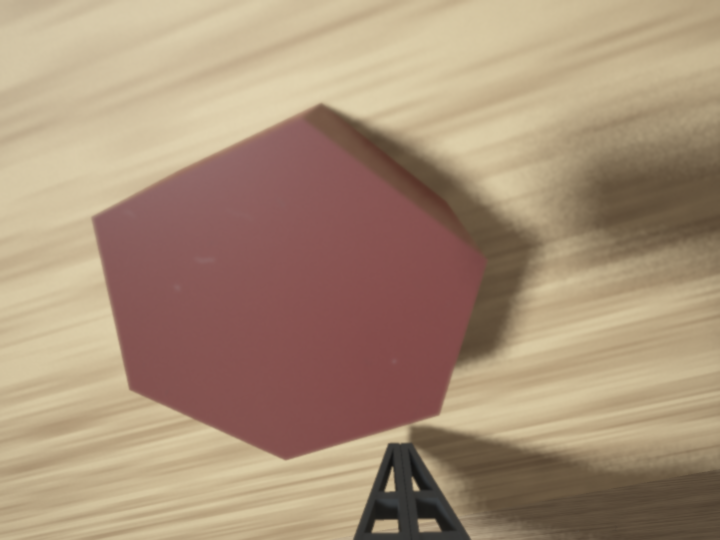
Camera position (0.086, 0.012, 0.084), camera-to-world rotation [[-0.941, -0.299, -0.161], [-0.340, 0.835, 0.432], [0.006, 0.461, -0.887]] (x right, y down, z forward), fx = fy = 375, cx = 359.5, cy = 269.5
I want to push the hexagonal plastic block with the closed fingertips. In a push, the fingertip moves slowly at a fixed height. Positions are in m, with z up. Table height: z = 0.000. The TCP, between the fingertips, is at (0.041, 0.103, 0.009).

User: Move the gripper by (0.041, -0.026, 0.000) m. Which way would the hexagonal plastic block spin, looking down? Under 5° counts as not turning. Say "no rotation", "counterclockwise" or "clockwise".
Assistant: clockwise
